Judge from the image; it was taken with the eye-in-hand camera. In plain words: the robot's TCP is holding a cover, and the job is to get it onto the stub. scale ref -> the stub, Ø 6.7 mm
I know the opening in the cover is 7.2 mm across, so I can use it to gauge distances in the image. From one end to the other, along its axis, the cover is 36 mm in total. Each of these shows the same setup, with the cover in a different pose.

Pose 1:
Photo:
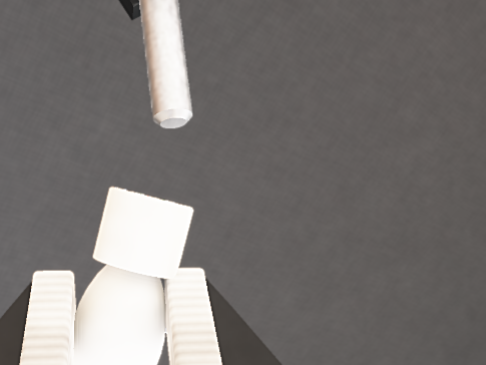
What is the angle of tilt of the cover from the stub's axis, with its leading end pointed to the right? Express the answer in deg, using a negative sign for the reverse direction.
21

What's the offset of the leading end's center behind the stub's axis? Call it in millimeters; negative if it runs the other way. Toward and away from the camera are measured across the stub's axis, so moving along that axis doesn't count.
-0.7
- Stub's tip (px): [173, 123]
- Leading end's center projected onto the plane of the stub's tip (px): [143, 125]

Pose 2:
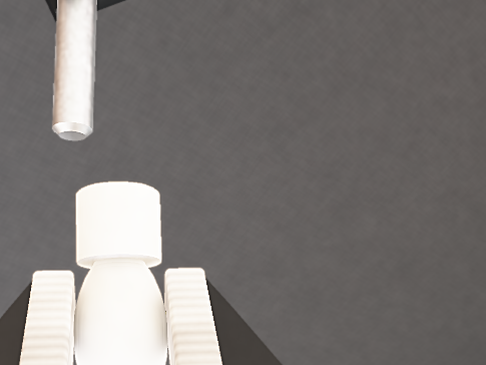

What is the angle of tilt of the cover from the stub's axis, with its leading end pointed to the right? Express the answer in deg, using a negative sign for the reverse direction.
-3

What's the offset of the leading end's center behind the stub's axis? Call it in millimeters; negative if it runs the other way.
3.0
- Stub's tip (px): [72, 135]
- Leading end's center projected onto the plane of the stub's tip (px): [119, 145]

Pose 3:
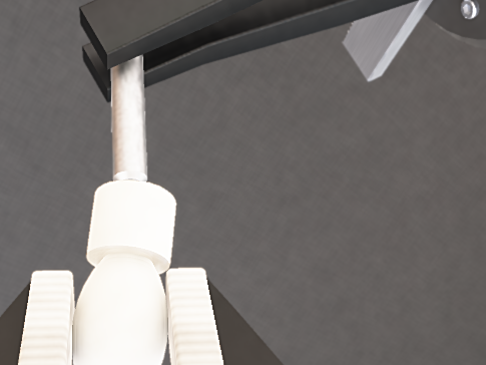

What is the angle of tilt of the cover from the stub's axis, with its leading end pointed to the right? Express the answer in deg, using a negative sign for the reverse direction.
8

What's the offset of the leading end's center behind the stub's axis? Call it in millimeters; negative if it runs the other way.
-11.1
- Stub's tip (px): [130, 184]
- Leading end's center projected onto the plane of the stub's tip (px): [134, 155]

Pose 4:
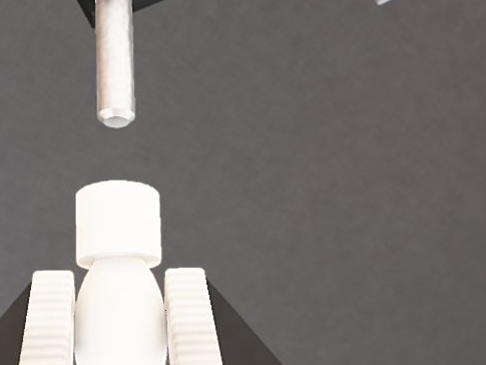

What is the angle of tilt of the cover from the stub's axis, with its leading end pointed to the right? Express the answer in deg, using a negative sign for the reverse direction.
0

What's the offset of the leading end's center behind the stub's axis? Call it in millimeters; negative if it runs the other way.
-1.7
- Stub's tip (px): [116, 122]
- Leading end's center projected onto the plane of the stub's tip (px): [115, 117]

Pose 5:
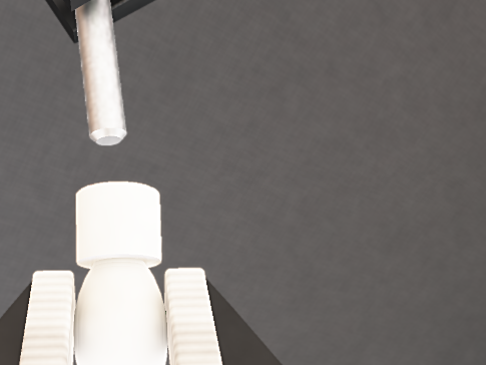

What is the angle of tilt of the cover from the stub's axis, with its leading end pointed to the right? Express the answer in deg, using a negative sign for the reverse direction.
5

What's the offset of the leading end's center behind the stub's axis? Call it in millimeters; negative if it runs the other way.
-5.3
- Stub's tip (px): [108, 140]
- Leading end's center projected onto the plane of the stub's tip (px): [109, 129]

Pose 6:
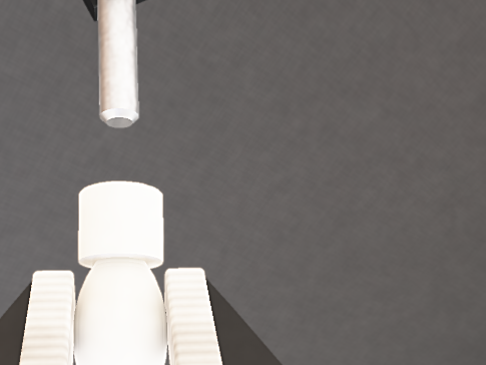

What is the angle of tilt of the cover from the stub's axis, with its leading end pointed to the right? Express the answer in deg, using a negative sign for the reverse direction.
1

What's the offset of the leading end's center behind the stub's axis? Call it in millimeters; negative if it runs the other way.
1.7
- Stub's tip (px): [119, 122]
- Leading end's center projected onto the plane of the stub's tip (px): [119, 126]

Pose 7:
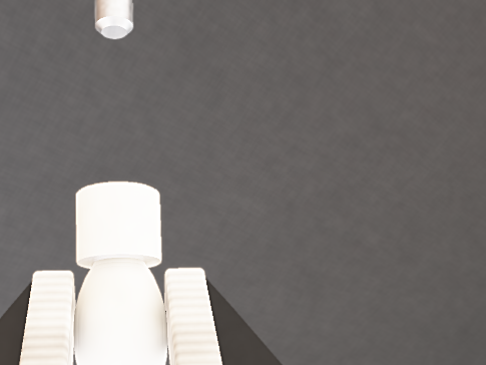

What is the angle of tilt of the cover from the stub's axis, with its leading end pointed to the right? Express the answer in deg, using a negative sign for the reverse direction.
0

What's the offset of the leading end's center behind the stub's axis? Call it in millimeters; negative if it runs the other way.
0.0
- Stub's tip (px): [114, 32]
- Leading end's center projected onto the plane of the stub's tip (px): [114, 32]

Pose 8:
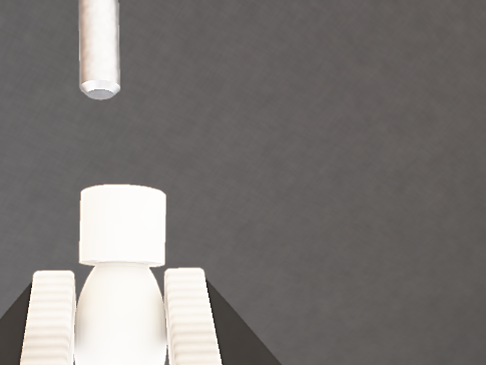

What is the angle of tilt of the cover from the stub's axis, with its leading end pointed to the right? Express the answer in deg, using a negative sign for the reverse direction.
2

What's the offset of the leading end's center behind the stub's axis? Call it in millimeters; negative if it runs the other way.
2.3
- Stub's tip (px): [100, 94]
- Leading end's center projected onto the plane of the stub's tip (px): [121, 99]
